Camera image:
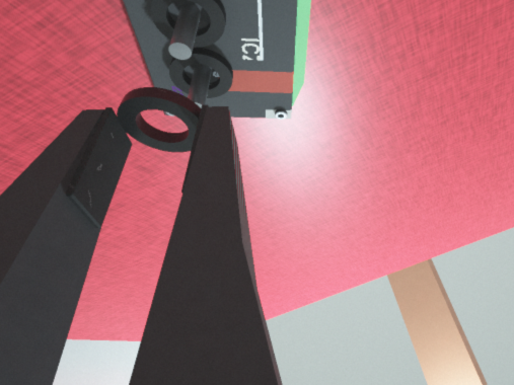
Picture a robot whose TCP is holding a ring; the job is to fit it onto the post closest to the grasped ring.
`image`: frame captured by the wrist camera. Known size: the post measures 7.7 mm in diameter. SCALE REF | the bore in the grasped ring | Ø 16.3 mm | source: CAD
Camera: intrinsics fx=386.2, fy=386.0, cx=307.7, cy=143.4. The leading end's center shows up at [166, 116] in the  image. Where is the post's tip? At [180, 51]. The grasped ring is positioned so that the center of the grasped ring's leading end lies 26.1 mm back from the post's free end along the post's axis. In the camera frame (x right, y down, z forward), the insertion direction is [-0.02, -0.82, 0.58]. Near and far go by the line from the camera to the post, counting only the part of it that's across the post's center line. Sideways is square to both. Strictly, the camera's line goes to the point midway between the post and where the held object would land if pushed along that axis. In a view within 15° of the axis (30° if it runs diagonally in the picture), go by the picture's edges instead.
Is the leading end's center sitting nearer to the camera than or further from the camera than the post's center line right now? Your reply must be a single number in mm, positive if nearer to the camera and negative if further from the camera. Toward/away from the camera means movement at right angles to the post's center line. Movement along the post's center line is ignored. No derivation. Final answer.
-4
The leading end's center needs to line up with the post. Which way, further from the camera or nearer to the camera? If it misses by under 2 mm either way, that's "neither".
Nearer
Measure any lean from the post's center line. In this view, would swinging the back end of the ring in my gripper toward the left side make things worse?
Yes
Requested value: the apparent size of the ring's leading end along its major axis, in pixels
90
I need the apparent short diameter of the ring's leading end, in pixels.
50
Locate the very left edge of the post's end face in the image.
[168, 47]
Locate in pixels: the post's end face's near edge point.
[182, 43]
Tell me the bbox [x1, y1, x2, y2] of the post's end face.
[168, 42, 191, 59]
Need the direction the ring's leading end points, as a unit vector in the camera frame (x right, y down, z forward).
[0.07, -0.80, 0.60]
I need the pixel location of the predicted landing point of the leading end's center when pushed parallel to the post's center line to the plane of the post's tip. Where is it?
[180, 60]
